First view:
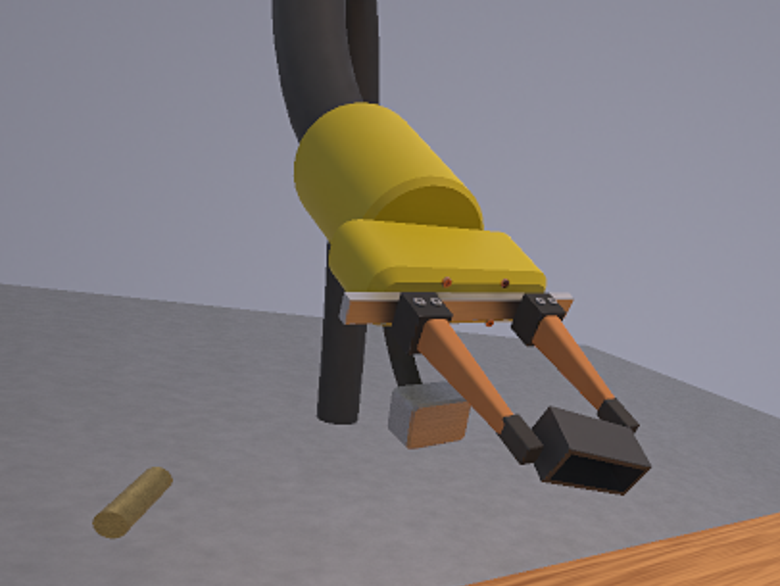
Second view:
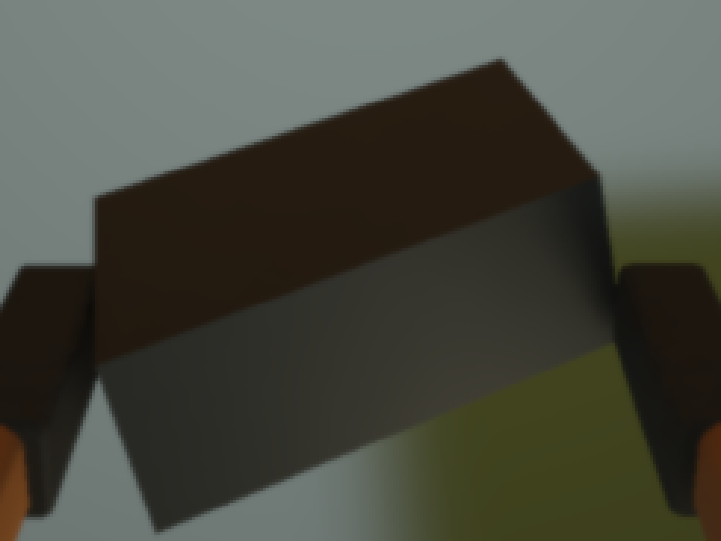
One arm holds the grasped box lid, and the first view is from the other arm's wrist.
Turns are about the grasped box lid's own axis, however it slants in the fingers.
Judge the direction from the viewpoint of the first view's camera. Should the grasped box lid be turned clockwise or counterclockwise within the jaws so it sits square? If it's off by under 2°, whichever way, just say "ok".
counterclockwise

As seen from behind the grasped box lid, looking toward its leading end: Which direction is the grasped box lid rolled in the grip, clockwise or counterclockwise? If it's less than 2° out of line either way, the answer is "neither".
counterclockwise

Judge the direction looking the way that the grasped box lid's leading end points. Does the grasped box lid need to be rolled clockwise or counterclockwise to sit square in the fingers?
clockwise
